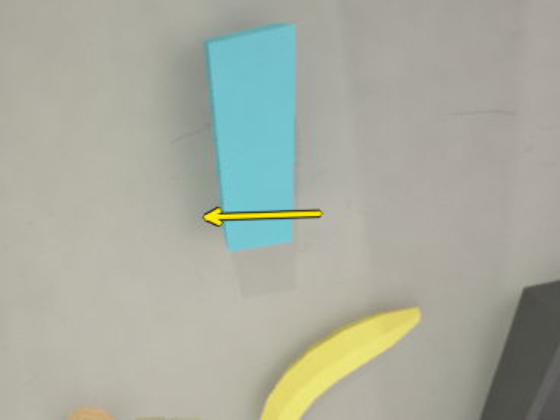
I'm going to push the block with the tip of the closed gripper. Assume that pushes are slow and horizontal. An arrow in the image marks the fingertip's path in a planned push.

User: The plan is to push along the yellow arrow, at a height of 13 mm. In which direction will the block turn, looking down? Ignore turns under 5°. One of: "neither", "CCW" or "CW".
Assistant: CW
